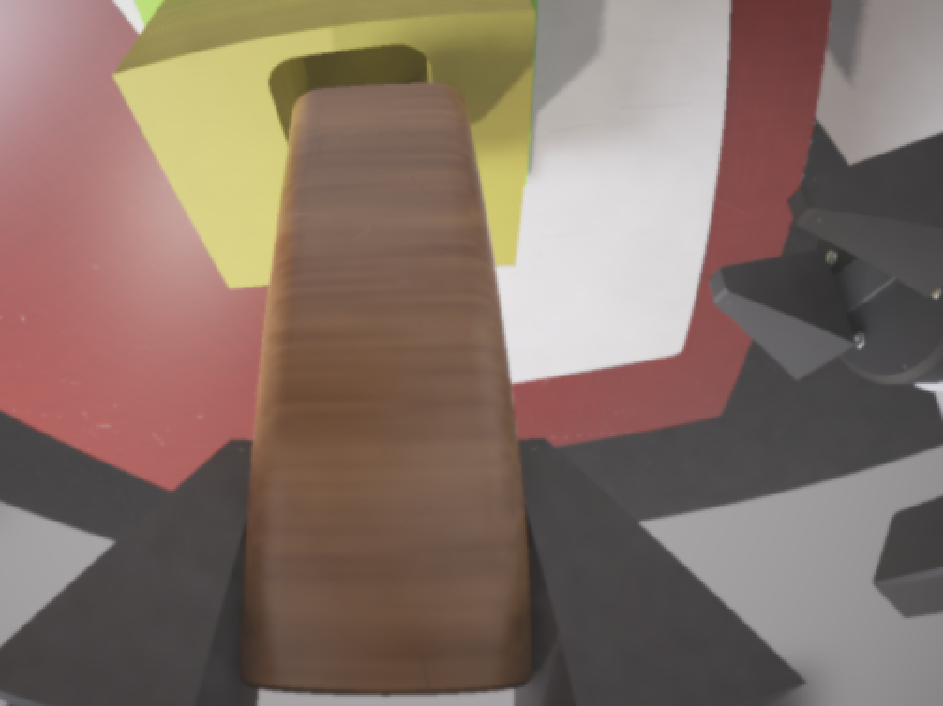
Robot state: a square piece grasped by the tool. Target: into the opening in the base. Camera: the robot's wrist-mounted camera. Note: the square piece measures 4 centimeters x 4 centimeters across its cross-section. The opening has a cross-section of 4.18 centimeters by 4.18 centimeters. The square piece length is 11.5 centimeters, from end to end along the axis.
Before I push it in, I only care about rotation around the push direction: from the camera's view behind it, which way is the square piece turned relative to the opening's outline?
Clockwise
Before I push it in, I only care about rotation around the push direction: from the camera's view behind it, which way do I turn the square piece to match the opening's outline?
Counterclockwise
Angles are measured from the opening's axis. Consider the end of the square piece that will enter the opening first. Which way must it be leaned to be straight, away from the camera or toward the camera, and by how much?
Away from the camera, 2°
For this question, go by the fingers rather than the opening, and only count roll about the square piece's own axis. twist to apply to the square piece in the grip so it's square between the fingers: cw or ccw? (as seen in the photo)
cw
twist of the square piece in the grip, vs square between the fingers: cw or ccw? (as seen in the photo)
ccw
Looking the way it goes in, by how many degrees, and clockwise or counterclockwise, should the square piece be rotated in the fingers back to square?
It should be rotated 2° clockwise back to square.
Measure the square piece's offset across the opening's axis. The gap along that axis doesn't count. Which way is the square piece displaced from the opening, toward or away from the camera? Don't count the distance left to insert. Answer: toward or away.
toward
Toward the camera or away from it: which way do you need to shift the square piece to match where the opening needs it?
Away
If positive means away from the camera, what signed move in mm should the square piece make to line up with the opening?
+1.2 mm
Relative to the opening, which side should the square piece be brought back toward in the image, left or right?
Left
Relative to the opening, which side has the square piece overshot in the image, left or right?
Right
